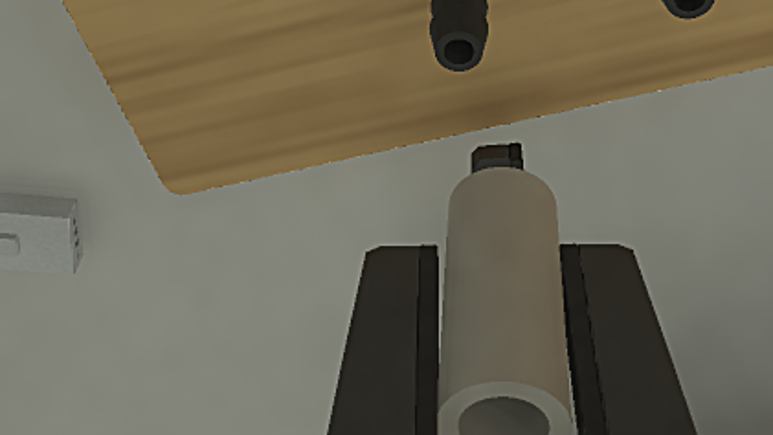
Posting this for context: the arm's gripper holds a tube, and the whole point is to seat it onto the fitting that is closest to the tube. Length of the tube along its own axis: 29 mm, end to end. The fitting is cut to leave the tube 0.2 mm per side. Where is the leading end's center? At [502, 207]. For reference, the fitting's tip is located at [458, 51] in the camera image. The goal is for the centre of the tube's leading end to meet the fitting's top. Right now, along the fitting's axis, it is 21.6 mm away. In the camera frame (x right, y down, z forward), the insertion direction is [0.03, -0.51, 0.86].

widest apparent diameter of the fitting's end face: 48 px
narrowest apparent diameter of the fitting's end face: 40 px
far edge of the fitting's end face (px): [459, 71]
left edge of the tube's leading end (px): [448, 206]
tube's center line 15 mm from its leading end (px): [503, 307]
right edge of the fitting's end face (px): [482, 51]
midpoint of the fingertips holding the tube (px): [498, 259]
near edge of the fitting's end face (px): [458, 31]
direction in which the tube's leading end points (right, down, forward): [0.05, -0.51, 0.86]
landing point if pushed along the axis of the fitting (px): [497, 95]

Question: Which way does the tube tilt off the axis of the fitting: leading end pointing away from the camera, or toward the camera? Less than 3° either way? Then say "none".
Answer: none

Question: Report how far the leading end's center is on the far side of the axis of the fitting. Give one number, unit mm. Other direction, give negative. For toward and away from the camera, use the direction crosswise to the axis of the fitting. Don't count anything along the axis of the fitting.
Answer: 7.0

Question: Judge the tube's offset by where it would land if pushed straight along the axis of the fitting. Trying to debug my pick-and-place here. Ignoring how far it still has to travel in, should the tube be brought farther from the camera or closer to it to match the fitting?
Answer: Closer

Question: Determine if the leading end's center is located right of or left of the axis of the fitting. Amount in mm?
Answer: right, 4.9 mm

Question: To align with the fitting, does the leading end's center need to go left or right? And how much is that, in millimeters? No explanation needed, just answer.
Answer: left, 4.9 mm

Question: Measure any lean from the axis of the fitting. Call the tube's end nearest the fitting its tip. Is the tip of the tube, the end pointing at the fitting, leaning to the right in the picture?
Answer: Yes

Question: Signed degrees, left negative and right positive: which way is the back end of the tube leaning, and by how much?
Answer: -2°
